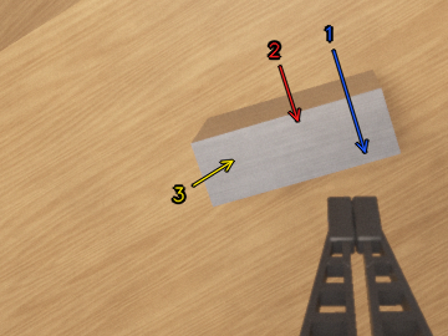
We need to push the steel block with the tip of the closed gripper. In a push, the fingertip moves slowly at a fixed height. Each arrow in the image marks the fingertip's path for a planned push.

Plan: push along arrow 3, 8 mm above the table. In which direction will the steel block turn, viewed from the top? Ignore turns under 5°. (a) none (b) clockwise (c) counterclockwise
a
